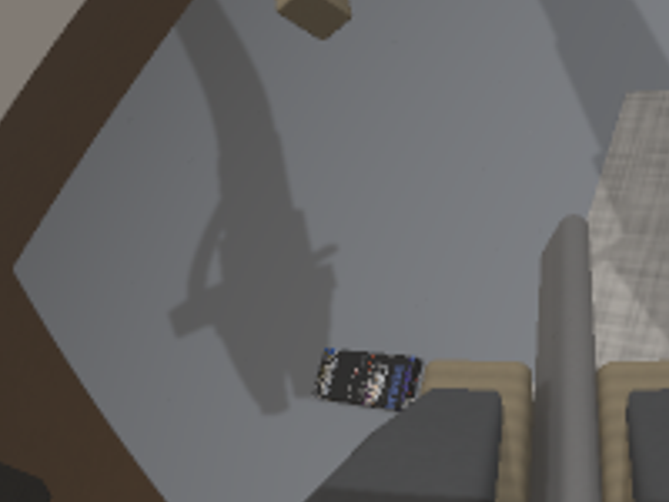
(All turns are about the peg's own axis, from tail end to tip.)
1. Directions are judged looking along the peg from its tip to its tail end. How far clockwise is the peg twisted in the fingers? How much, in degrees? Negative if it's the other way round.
-26.4
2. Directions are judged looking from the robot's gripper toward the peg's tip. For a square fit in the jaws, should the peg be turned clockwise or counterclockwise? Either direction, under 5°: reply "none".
Counterclockwise
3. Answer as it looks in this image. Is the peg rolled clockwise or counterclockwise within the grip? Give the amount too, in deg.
Clockwise, 26.4°
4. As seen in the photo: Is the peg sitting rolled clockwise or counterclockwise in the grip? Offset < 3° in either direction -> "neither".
Clockwise
